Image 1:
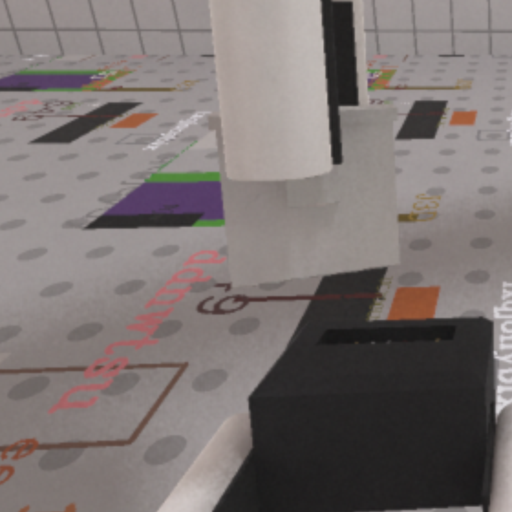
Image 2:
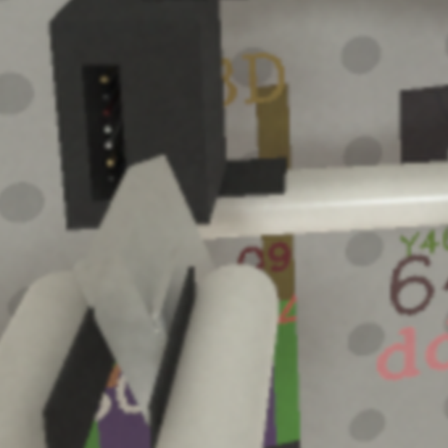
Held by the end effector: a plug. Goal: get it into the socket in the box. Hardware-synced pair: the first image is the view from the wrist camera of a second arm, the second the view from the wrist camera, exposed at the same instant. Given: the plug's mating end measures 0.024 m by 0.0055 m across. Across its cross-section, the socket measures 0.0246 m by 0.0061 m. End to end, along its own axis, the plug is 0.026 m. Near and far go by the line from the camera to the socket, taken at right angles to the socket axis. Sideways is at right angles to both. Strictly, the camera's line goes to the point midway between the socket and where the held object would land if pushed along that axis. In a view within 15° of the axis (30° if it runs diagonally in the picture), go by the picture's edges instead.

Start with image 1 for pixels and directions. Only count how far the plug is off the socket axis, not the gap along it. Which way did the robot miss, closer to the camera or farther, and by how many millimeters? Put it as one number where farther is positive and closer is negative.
-12.7 mm
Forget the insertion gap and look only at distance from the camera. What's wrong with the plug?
Too close to the camera.
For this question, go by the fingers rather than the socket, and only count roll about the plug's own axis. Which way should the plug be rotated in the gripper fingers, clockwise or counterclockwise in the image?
Clockwise
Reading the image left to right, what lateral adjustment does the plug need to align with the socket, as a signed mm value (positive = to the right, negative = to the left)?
+10.4 mm
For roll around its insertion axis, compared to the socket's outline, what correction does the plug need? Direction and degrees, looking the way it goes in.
Clockwise 19°
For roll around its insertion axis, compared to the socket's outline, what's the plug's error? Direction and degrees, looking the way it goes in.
Counterclockwise 19°
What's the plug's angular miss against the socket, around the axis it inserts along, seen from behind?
19 degrees counterclockwise
